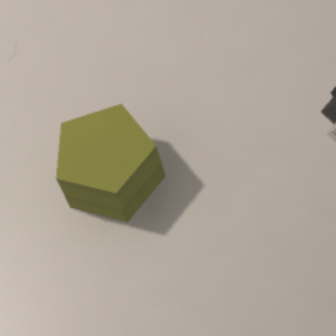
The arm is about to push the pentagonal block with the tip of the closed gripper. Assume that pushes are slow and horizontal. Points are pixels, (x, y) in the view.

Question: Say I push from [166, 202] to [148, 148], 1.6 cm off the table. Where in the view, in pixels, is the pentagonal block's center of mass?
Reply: [108, 163]

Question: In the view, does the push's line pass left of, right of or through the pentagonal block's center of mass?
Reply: Right of it

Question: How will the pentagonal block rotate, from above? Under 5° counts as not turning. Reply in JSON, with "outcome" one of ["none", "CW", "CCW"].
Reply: {"outcome": "CCW"}
